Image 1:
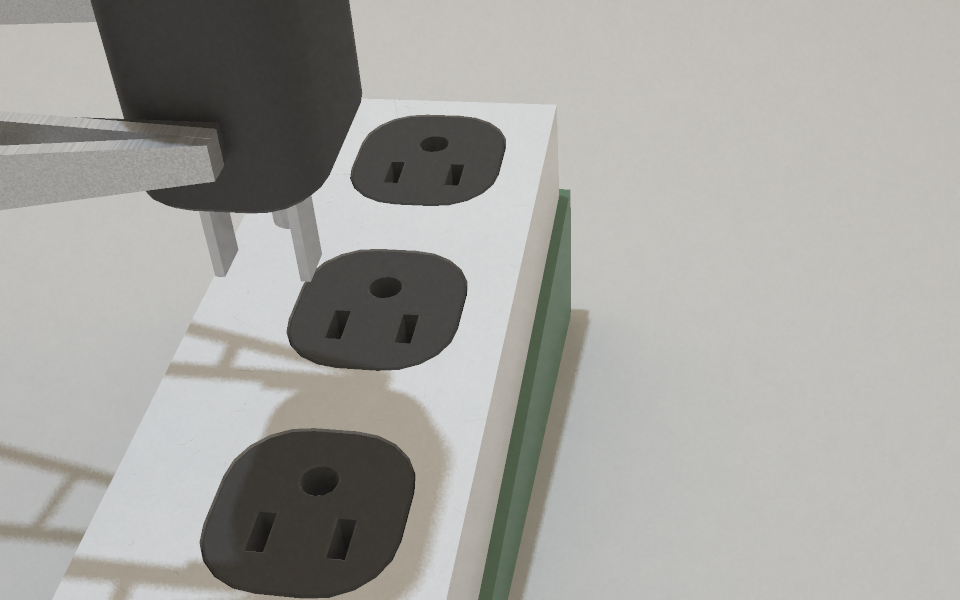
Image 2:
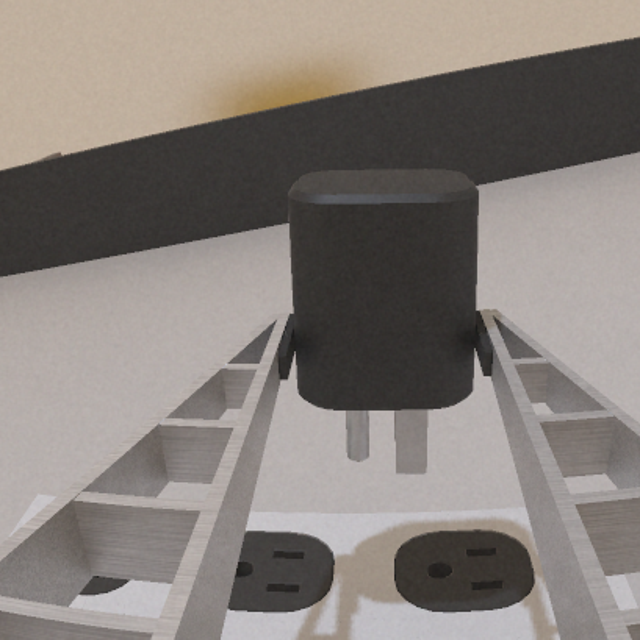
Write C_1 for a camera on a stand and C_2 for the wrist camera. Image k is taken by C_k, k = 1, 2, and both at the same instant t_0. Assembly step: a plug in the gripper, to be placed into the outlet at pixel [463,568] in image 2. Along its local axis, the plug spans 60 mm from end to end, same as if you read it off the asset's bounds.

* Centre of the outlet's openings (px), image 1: (309, 507)
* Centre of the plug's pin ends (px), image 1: (279, 245)
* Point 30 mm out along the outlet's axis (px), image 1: (277, 365)
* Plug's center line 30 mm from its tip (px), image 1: (241, 66)
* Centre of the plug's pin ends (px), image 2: (385, 456)
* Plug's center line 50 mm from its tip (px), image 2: (383, 233)
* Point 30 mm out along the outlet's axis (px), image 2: (469, 469)
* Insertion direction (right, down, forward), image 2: [0.02, 0.98, 0.19]
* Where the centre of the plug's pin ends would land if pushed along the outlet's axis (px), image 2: (387, 581)
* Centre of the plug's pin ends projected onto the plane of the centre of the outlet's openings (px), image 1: (315, 420)
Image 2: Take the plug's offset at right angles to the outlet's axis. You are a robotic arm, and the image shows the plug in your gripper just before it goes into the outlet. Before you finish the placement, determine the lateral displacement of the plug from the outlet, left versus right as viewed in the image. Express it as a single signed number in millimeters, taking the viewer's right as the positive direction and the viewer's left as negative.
-18.1 mm
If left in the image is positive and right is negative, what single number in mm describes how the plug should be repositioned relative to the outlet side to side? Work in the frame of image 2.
-18.1 mm
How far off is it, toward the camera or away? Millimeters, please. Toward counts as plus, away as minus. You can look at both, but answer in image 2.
+5.2 mm
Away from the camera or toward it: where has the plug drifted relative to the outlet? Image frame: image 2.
Toward it
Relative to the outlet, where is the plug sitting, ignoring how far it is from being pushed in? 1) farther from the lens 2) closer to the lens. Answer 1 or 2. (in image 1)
1
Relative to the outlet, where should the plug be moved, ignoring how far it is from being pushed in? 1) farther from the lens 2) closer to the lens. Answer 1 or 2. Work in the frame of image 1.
2
